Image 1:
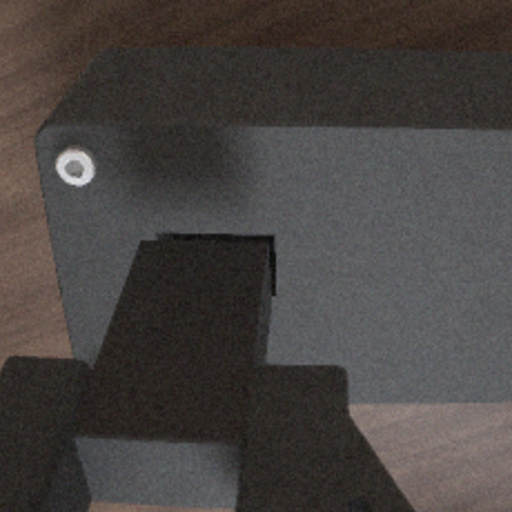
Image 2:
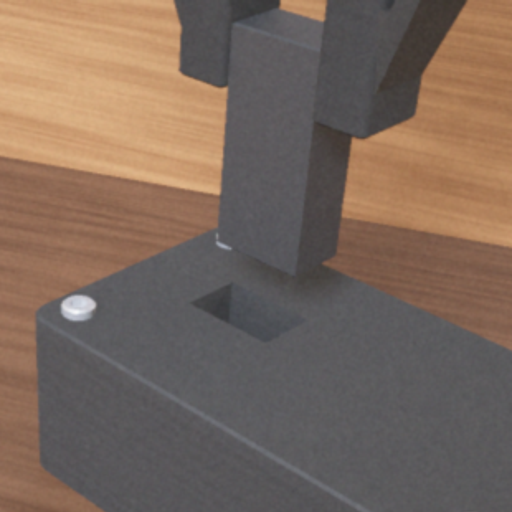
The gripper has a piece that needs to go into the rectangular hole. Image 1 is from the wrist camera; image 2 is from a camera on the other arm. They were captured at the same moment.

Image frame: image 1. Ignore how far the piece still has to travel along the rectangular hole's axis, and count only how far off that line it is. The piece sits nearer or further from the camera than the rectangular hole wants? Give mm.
Nearer, 4 mm.
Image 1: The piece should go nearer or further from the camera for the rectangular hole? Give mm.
Further, 4 mm.
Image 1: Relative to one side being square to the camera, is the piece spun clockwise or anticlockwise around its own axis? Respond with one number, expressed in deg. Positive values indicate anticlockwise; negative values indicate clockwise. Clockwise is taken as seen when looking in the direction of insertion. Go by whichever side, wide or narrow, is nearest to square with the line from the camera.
+16
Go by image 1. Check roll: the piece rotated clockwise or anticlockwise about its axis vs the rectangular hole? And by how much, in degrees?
anticlockwise, 1°
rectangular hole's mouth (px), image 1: x=217, y=265
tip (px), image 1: x=207, y=272
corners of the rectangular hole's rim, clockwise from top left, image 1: x=155, y=232, x=275, y=235, x=276, y=296, x=162, y=293
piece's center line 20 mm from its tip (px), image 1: x=180, y=388
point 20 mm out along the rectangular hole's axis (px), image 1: x=195, y=367
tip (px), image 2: x=275, y=250
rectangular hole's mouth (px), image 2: x=248, y=311
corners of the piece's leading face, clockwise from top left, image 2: x=216, y=242, x=257, y=223, x=335, y=257, x=295, y=278
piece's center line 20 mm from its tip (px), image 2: x=289, y=114
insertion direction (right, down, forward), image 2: [0.00, 0.78, 0.63]
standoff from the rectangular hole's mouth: 8 mm
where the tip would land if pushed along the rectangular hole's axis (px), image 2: x=270, y=301
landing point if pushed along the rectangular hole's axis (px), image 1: x=216, y=234
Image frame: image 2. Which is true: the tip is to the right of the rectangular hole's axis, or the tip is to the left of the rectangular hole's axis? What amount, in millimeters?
right, 3 mm
